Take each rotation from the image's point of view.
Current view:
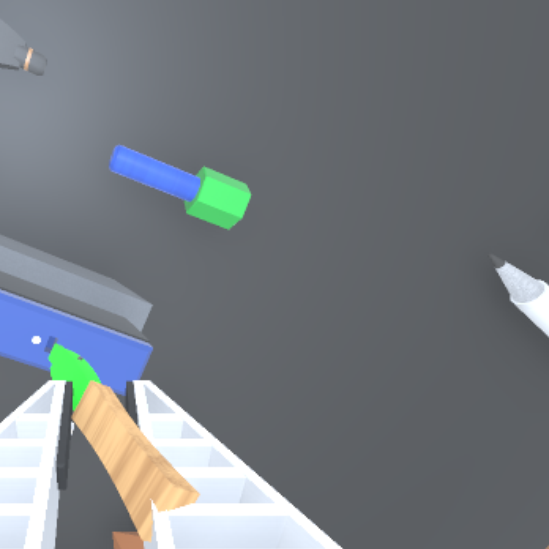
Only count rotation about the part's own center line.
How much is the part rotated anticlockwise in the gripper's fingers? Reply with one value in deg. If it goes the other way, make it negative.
-29

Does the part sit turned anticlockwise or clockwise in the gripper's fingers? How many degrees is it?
clockwise, 29°
